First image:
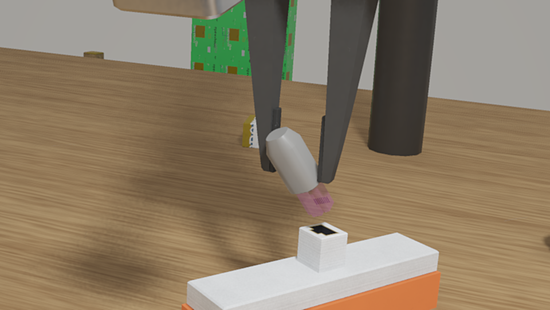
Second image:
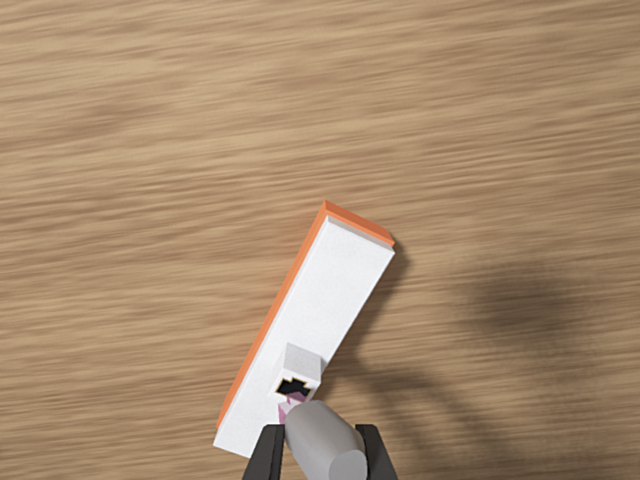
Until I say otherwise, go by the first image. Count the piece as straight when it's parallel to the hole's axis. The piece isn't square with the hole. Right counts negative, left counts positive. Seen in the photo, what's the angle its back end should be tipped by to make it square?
-31°

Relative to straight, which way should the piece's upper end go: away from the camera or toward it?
Its upper end should go away from the camera.

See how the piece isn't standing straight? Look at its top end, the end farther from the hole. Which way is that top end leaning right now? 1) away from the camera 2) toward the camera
2

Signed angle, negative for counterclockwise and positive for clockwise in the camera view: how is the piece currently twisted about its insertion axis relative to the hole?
-26°

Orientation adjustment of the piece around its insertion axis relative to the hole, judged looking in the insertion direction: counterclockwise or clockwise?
clockwise

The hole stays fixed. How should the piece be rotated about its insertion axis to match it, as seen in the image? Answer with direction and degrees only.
clockwise 26 degrees

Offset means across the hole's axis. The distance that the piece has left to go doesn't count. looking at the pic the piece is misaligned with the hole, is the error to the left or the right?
to the left

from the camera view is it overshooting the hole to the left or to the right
to the left

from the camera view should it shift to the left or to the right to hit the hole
to the right

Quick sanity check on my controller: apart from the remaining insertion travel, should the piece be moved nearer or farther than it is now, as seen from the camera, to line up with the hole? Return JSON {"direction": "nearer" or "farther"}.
{"direction": "farther"}

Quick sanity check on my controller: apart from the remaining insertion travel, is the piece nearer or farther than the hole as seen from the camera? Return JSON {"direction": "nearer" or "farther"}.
{"direction": "nearer"}
